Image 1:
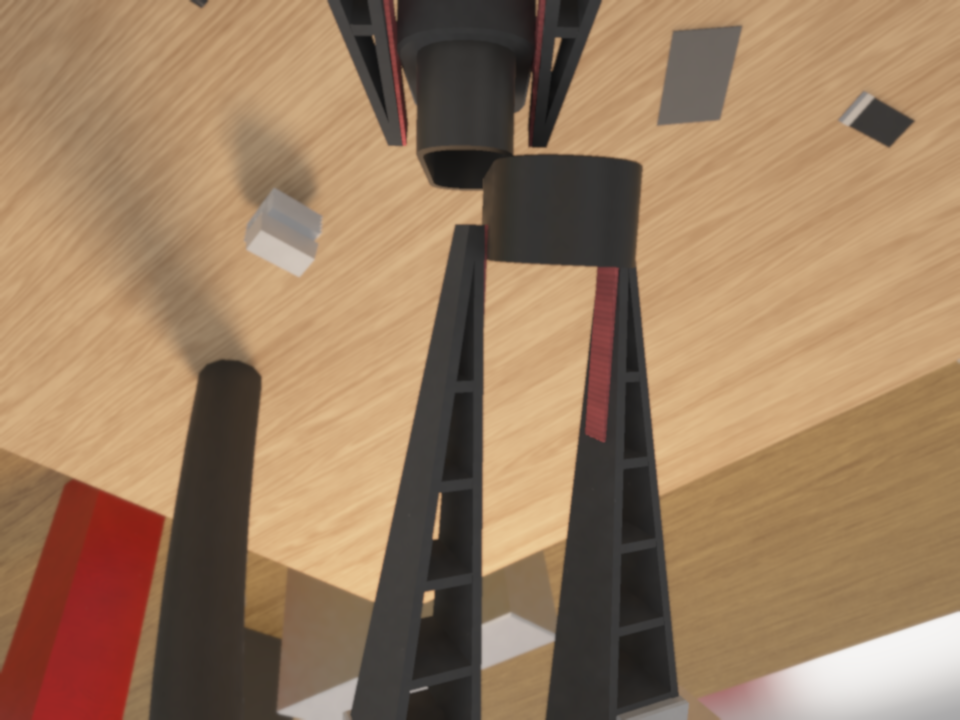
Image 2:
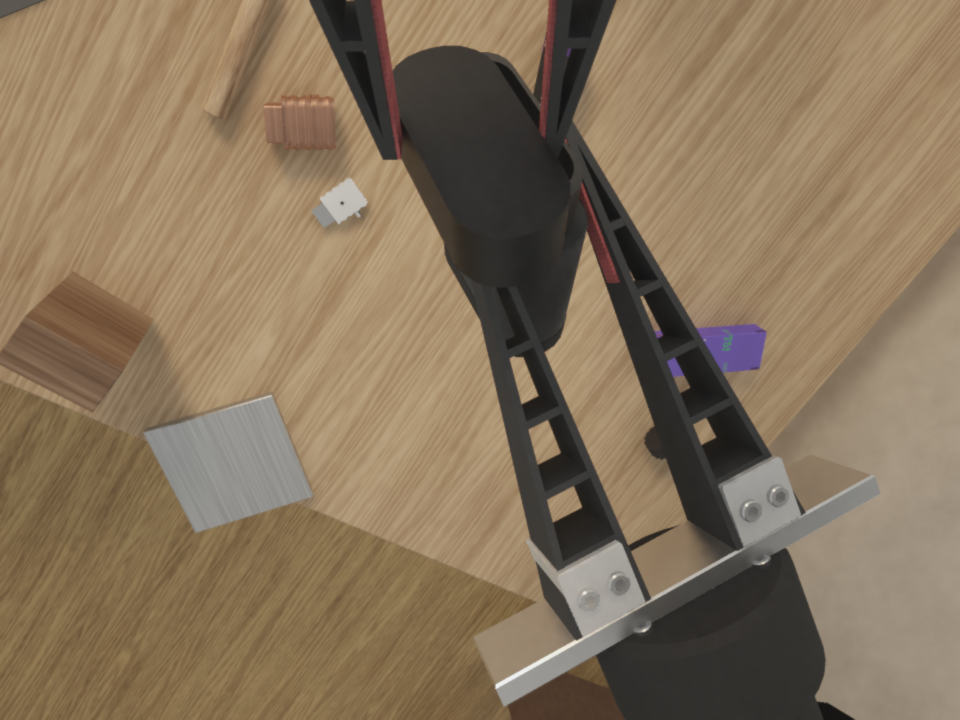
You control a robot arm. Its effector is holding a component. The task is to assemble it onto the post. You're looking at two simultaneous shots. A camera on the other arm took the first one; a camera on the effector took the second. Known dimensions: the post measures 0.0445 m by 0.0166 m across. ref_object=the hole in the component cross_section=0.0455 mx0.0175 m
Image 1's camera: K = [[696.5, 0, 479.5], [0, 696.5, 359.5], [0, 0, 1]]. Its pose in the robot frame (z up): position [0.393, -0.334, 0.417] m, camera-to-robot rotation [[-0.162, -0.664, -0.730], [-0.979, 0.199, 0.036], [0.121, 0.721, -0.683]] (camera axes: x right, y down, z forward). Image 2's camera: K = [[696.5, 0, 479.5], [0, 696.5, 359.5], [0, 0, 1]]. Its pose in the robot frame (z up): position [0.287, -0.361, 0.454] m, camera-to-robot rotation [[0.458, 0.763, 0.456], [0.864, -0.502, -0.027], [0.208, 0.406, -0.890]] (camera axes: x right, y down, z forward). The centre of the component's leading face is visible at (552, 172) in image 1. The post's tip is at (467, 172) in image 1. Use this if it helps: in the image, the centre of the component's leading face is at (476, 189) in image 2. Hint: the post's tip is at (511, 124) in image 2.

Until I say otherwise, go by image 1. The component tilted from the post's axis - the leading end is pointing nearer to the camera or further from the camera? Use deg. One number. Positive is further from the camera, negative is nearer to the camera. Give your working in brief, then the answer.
If it were straight, the component would be seen about 79° from end-on
It's seen about 84° from end-on
Its rear end leans 84 - 79 = 5° further from the camera, so its leading end points nearer to the camera
Final answer: -5

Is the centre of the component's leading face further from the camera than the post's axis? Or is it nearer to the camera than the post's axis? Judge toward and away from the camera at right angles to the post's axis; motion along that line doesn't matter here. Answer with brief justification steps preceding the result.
Image 1: leading end at (552, 172), post at (467, 172)
Image 2: leading end at (476, 189), post at (511, 124)
Let g be the gap along the axis, d the offset away from image 1's camera, and s the offset to the right in image 1
s ≈ 15.5 mm
In image 1 it looks -0.2 mm out along the axis: 0.98 g + 0.18 d - 0.01 s = -0.2
In image 2 it looks -6.4 mm across the axis (right is positive): -0.53 d - 0.85 s = -6.4
Solving: g = 2.3 mm, d = -12.8 mm
Final answer: Nearer

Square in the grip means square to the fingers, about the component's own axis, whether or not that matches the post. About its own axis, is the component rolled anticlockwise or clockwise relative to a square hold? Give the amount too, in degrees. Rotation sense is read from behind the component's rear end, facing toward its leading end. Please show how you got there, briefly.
Across its leading end, its midline runs from (488, 169) to (616, 175)
Square in the fingers, that would run from (495, 166) to (605, 177)
So it's rolled about 23° anticlockwise
Final answer: 23° anticlockwise

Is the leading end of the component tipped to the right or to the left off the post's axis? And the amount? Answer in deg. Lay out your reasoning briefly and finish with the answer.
Leading end at (552, 172)
10 mm back along its center line: (549, 231)
If it were straight, that would be at (551, 231)
The difference has a component of 1.8 px to the left
At about 5.77 px/mm, that's 1.8 / 5.77 = 0.3 mm
Its rear end leans asin(0.3 / 10) = 2° that way, so its leading end points to the right
Final answer: 2° right

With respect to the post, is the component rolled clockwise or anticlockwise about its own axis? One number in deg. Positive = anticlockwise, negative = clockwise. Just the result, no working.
-3
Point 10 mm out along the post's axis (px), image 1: (466, 225)
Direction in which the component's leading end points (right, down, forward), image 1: [0.04, -0.99, -0.16]
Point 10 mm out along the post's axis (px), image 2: (512, 90)
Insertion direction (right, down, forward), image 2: [0.01, 0.39, 0.92]
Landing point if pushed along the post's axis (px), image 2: (476, 196)
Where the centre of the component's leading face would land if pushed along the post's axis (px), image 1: (553, 158)
